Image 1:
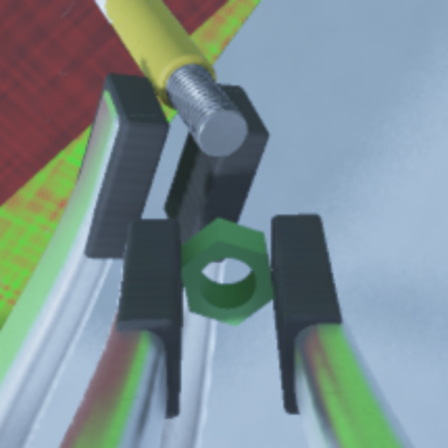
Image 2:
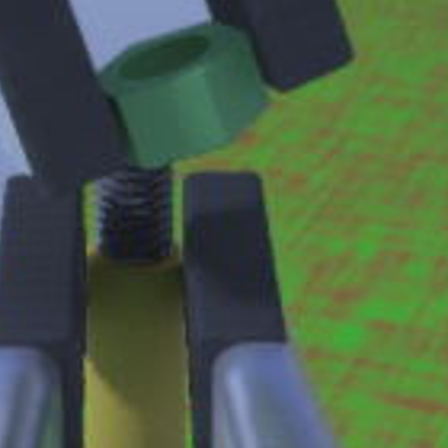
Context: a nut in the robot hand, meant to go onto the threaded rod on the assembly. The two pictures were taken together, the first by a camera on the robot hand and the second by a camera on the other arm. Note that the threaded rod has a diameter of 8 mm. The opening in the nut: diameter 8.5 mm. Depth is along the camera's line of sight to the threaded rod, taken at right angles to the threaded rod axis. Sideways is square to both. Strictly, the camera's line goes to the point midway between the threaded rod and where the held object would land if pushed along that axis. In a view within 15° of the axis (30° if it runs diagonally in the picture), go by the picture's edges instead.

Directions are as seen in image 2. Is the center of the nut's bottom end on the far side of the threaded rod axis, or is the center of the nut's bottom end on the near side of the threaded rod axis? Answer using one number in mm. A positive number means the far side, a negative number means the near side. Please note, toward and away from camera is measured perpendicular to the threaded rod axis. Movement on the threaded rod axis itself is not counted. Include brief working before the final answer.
Image 2: leading end at (191, 129), threaded rod at (133, 84)
Image 1: leading end at (226, 259), threaded rod at (223, 134)
Let g be the gap along the axis, d the offset away from image 2's camera, and s the offset to the right in image 2
s ≈ 5.2 mm
In image 2 it looks -3.8 mm out along the axis: 0.94 g + 0.33 d - 0.01 s = -3.8
In image 1 it looks 15.7 mm out along the axis: 0.57 g - 0.56 d + 0.6 s = 15.7
Solving: g = 2.9 mm, d = -19.5 mm
Answer: -19.5
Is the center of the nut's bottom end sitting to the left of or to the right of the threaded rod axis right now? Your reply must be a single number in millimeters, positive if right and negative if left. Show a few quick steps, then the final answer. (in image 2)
Leading end at (191, 129), threaded rod at (133, 84)
Gap along the axis ≈ 2.8 mm
Pushed straight on, it lands at (191, 160)
Its miss has a component of 57.0 px right
Scale that way ≈ 10.89 px/mm
Offset = 57.0 / 10.89 = 5.2 mm
Answer: 5.2
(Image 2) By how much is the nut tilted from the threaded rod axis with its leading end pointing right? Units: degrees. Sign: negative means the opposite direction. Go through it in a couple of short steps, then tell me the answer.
Leading end at (191, 129)
10 mm back along its center line: (152, 23)
If it were straight, that would be at (191, 16)
The difference has a component of 38.7 px left
At about 11.79 px/mm, that's 38.7 / 11.79 = 3.3 mm
Its rear end leans asin(3.3 / 10) = 19° that way, so its leading end points right
Answer: 19
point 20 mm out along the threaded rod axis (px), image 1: (274, 205)
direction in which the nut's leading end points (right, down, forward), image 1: [0.00, -0.30, 0.95]
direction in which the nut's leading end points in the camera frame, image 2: [0.33, 0.93, 0.16]
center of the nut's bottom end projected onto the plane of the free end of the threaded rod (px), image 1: (220, 249)
